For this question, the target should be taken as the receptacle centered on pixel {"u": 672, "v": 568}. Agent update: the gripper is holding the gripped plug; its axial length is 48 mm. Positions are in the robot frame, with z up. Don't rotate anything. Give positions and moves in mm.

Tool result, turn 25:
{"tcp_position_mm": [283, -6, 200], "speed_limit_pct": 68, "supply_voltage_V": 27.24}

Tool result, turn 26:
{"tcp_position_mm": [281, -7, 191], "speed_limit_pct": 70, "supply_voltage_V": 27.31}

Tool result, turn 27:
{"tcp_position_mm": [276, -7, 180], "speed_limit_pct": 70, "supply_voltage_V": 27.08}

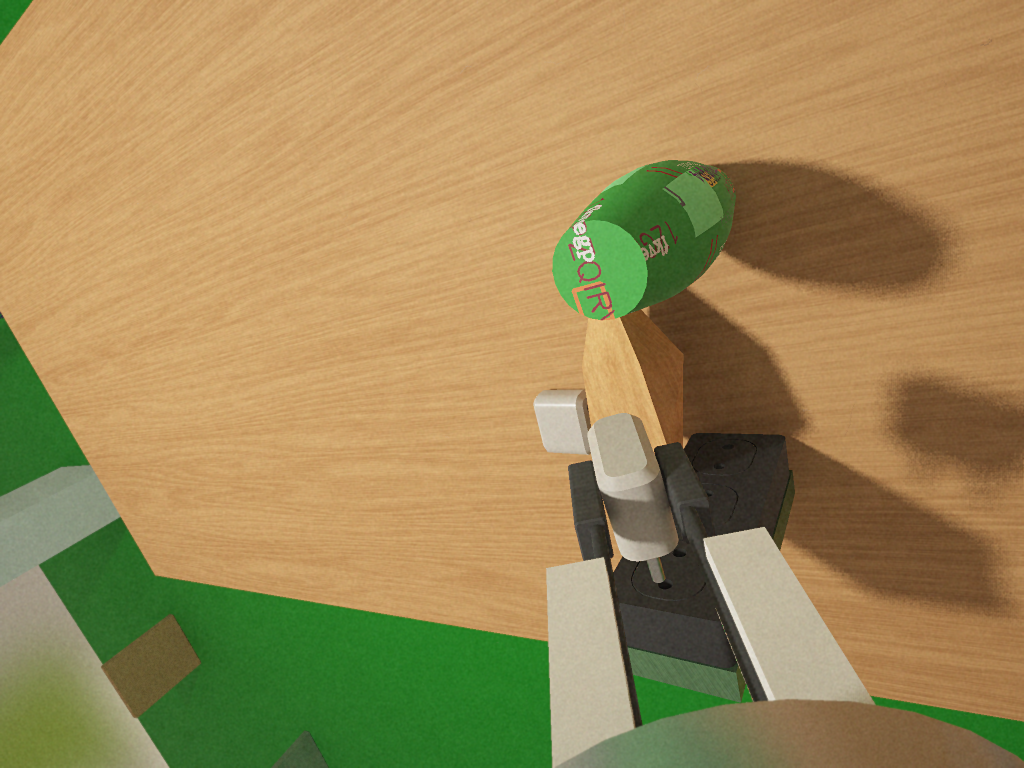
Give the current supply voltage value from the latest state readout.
27.08 V
